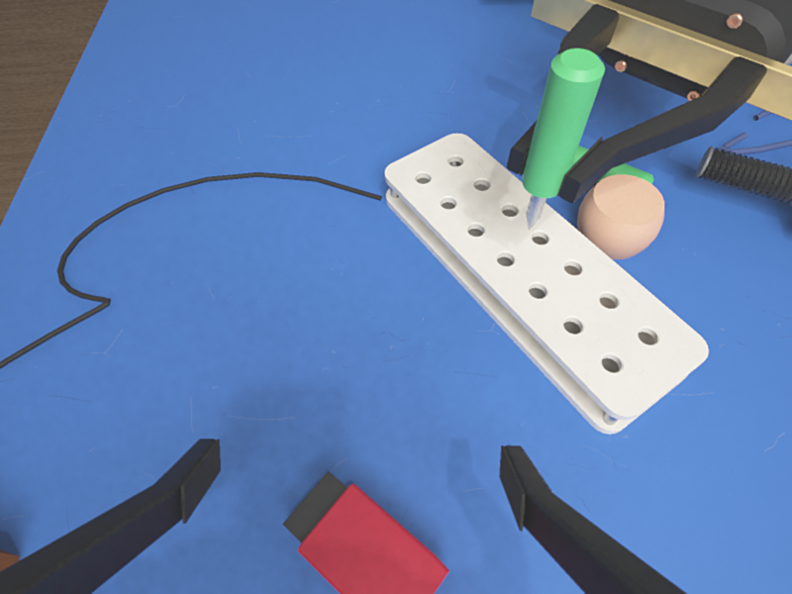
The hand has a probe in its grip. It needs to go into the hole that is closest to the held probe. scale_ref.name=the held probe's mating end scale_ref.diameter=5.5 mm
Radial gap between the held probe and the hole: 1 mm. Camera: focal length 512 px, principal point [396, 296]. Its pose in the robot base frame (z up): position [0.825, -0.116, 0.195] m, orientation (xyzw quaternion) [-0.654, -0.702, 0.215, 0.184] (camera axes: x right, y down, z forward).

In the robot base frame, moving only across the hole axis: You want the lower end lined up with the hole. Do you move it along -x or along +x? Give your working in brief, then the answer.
Move right ≈ -5.7 mm, along [0.26, 0.97, 0.00]
Move farther from the camera ≈ 2.6 mm, along [-0.97, 0.26, 0.00]
x: -5.7 × 0.26 + 2.6 × -0.97 = -4.0 mm
Answer: -x
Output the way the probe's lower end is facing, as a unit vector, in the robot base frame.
[0.00, 0.00, -1.00]
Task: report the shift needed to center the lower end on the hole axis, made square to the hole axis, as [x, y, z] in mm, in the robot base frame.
[-4.0, -4.8, 0.0]
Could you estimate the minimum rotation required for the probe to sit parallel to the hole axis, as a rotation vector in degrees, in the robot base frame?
[0, 0, 0]
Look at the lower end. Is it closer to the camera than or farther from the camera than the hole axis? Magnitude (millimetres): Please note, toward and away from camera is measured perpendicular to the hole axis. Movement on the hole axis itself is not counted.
2.6 mm closer
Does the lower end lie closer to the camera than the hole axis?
yes
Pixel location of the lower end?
[529, 229]
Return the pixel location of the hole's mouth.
[505, 258]
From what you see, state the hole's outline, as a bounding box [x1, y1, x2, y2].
[497, 251, 514, 265]
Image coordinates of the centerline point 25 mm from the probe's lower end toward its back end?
[543, 181]
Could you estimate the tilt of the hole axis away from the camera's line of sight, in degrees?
38
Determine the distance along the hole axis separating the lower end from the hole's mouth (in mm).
24.3
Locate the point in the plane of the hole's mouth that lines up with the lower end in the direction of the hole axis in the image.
[517, 266]
